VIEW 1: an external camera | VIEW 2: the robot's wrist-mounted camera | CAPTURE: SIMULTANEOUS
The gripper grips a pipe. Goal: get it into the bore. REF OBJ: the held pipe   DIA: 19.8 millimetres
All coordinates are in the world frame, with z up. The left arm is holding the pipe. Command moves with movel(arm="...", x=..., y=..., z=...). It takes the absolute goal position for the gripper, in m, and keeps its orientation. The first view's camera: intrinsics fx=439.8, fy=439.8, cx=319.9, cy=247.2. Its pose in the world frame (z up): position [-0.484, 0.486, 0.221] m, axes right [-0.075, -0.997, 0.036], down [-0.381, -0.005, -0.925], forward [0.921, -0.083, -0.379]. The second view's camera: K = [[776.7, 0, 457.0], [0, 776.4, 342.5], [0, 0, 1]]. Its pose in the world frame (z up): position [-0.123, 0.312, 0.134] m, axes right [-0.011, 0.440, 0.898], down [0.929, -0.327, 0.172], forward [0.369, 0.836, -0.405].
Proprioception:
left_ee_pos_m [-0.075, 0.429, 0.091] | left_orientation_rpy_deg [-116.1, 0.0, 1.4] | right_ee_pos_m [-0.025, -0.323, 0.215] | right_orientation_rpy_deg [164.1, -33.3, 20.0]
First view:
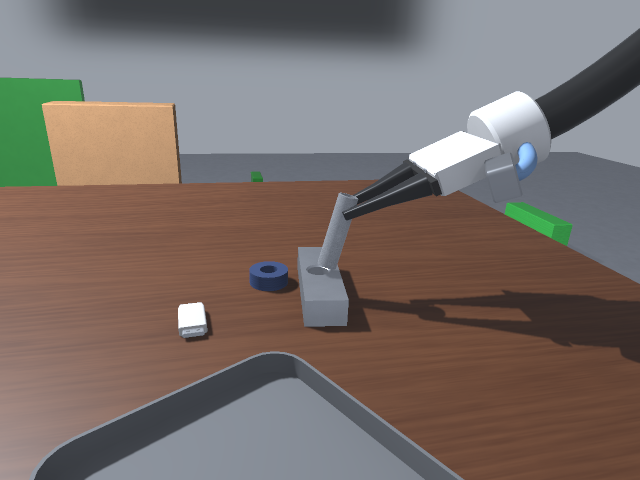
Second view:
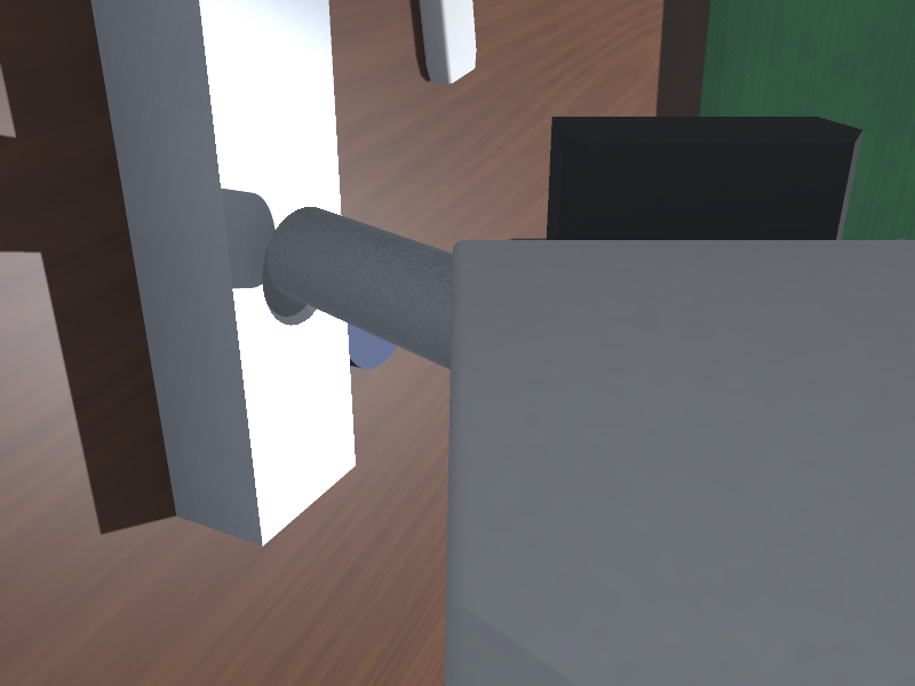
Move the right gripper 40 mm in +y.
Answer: movel(arm="right", x=-0.025, y=-0.283, z=0.215)

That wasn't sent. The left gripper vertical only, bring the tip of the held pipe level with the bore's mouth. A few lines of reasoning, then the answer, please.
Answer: Now at [-0.075, 0.429, 0.091]
Move by [0.000, 0.000, -0.008]
x: -0.075 + 0.000 = -0.075
y: 0.429 + 0.000 = 0.429
z: 0.091 - 0.008 = 0.083
Final answer: movel(arm="left", x=-0.075, y=0.429, z=0.083)
